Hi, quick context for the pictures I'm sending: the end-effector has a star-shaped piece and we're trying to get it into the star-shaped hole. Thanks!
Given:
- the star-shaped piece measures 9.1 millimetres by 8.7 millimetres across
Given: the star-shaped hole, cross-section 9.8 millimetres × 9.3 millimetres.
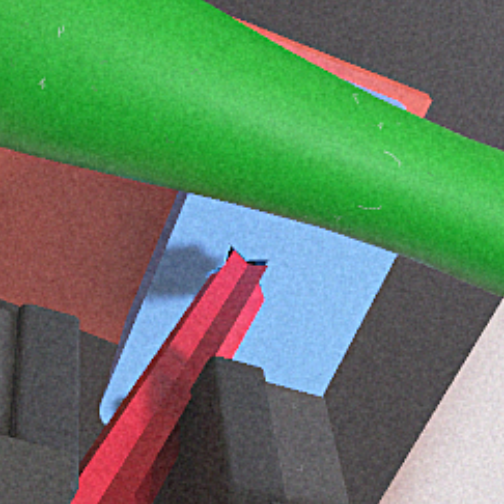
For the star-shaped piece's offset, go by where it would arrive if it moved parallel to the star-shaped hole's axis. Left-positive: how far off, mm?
-0.7 mm

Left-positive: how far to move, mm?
0.7 mm

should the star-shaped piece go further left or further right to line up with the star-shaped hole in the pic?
further left

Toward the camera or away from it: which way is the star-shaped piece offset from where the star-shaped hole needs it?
Toward

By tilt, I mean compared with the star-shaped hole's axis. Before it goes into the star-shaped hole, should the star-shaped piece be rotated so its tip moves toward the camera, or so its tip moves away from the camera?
It should be rotated so its tip moves away from the camera.

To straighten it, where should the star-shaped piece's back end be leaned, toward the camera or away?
It should be leaned toward the camera.

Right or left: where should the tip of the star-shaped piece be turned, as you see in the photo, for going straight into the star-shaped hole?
left
